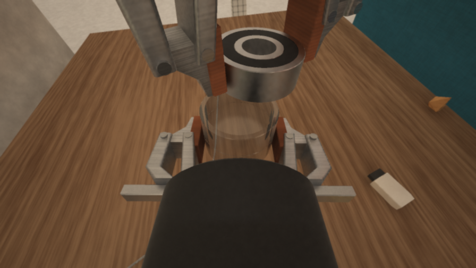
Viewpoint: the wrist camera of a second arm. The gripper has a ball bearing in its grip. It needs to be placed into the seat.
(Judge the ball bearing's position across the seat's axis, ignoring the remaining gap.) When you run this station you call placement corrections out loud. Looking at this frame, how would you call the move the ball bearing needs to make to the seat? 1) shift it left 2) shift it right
1

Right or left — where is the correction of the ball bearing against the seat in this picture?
Left
